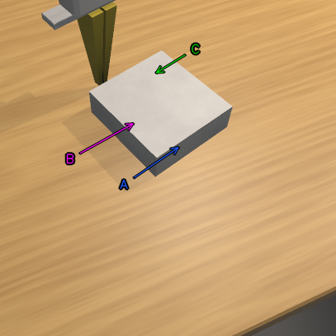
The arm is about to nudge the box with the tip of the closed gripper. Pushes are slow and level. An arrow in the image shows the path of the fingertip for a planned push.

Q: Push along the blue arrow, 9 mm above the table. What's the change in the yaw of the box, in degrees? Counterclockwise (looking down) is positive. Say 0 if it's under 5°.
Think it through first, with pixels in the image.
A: The push goes from [134, 177] to [178, 147].
In the image, it goes mostly right.
The center of mass is at [158, 109].
The push's line passes below the center of mass.
Pushing right, below the center of mass, turns it counterclockwise.
Answer: 23
